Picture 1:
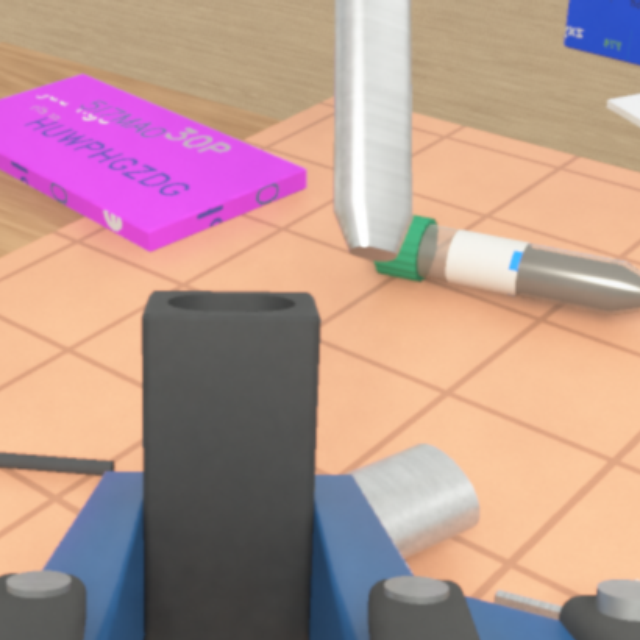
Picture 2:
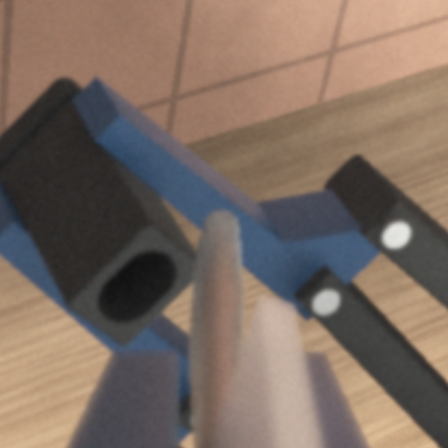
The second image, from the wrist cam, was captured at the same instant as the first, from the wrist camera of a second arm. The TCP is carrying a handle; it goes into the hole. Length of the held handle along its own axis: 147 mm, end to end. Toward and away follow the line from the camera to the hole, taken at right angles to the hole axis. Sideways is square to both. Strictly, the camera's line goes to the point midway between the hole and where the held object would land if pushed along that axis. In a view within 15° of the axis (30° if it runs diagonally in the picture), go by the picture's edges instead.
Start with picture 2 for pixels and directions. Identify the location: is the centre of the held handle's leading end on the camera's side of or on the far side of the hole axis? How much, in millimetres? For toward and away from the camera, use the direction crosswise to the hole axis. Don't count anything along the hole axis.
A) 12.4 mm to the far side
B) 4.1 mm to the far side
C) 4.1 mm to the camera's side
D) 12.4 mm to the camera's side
C

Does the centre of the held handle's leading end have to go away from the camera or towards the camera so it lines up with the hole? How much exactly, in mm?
Away, 4.1 mm

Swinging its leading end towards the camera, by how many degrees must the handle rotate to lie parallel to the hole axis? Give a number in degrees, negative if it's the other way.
30

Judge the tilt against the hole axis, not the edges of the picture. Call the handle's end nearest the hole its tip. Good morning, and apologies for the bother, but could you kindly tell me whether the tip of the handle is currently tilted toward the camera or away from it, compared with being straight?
Away

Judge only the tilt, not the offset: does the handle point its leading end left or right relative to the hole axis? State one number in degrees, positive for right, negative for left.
7

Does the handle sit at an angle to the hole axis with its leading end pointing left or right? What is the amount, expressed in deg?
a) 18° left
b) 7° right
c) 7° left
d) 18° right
b

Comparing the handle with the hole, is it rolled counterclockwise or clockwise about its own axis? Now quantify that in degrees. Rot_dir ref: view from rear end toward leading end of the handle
Counterclockwise, 28°
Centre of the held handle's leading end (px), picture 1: (373, 253)
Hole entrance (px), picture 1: (231, 302)
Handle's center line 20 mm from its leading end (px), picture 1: (373, 64)
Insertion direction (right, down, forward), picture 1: [-0.01, 0.95, 0.31]
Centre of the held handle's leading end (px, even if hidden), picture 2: (217, 235)
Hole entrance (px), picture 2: (137, 287)
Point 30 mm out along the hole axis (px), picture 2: (214, 418)
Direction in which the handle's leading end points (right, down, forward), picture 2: [0.00, -0.21, 0.98]
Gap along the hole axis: 4.8 mm
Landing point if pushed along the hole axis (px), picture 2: (204, 216)
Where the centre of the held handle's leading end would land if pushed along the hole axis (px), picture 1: (370, 303)
